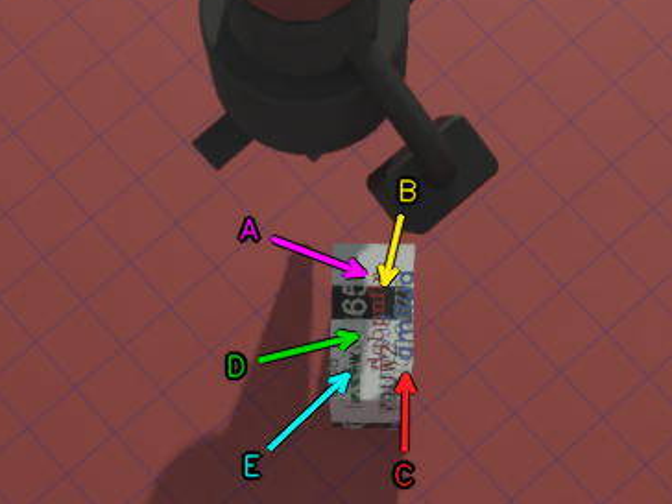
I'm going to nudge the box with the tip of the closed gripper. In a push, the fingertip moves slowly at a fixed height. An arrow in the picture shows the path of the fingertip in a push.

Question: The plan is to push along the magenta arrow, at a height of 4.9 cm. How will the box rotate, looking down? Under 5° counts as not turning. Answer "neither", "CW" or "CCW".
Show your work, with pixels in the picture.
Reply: The push goes from (273, 239) to (362, 273).
In the picture, it goes mostly right.
The center of mass is at (371, 339). Projected to the push's height, it's at (371, 334).
The push's line passes above the center of mass.
Pushing right, above the center of mass, turns it clockwise.
Answer: CW
